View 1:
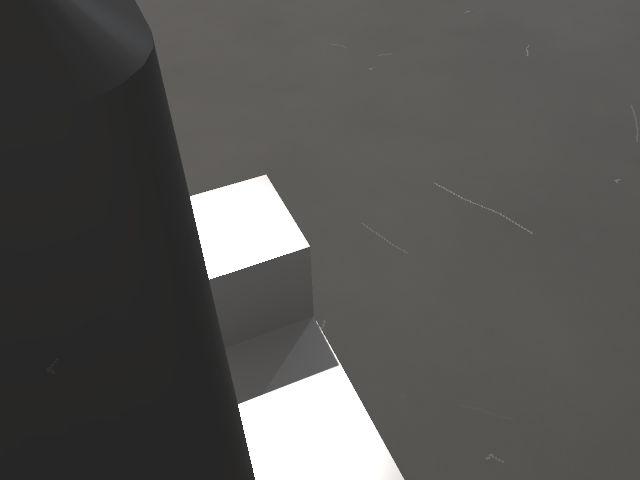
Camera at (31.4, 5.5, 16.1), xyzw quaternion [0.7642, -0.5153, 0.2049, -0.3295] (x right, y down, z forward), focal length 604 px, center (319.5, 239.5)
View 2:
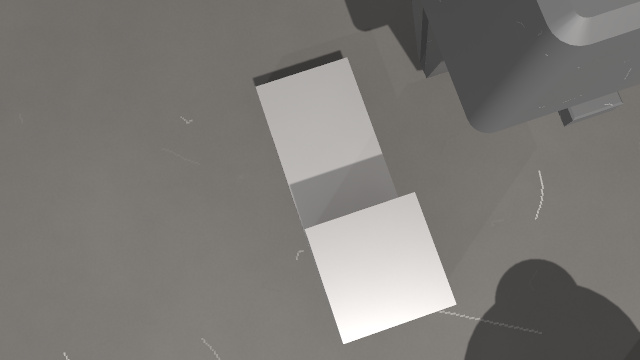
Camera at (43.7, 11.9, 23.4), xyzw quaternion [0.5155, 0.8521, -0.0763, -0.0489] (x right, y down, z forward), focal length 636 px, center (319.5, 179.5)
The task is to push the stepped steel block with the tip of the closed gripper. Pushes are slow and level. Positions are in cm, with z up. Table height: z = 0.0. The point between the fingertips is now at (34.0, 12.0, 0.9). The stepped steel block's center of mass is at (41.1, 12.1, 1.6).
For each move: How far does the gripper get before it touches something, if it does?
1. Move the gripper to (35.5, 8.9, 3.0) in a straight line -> All the way
